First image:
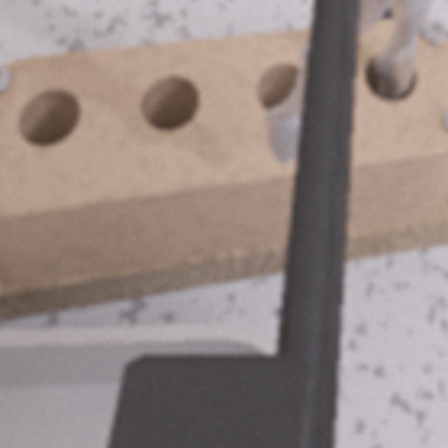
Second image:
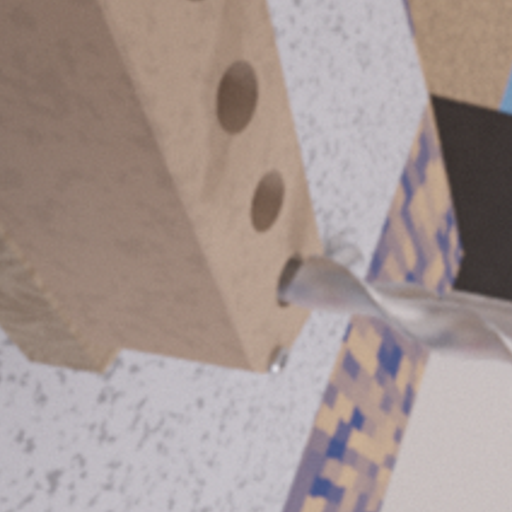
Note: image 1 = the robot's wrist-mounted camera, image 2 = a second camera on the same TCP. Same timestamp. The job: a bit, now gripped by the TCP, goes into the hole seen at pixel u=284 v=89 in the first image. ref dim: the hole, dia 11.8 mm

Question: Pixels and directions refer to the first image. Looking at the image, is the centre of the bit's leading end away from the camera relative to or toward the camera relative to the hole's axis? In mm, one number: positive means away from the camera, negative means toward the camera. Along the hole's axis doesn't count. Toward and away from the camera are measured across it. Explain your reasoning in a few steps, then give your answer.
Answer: The first image: leading end at (278, 140), hole at (284, 89)
The second image: leading end at (299, 276), hole at (268, 201)
Let g be the gap along the axis, d the offset away from the first image's camera, and s the offset to the right in the first image
s ≈ 0.2 mm
In the first image it looks -8.8 mm out along the axis: 0.49 g + 0.87 d = -8.8
In the second image it looks 6.7 mm out along the axis: 0.91 g + 0.32 d + 0.25 s = 6.7
Solving: g = 13.5 mm, d = -17.7 mm
Answer: -17.7

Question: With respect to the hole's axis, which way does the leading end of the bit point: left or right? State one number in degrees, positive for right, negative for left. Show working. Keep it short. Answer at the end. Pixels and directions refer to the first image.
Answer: Leading end at (278, 140)
10 mm back along its center line: (293, 114)
If it were straight, that would be at (282, 112)
The difference has a component of 11.3 px right
At about 5.53 px/mm, that's 11.3 / 5.53 = 2.0 mm
Its back end leans asin(2.0 / 10) = 12° that way, so its leading end points left
Answer: -12

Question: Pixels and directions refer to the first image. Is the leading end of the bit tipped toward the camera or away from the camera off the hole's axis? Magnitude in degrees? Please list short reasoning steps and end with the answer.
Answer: Leading end at (278, 140)
10 mm back along its center line: (293, 114)
If it were straight, that would be at (282, 112)
The difference has a component of 0.4 px toward the camera
At about 5.43 px/mm, that's 0.4 / 5.43 = 0.1 mm
Its back end leans asin(0.1 / 10) = 1° that way, so its leading end points away from the camera
Answer: Away, 1 degree
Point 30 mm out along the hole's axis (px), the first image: (295, 4)
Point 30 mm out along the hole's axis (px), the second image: (437, 237)
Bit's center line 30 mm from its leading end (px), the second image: (477, 339)
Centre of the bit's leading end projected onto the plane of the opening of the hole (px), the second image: (210, 258)
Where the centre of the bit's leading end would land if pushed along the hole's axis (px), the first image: (273, 175)

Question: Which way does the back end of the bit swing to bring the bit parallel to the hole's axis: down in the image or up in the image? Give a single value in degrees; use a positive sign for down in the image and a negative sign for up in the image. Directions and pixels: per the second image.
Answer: -9

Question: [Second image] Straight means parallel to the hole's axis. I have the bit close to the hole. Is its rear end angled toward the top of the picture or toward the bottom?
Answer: Bottom
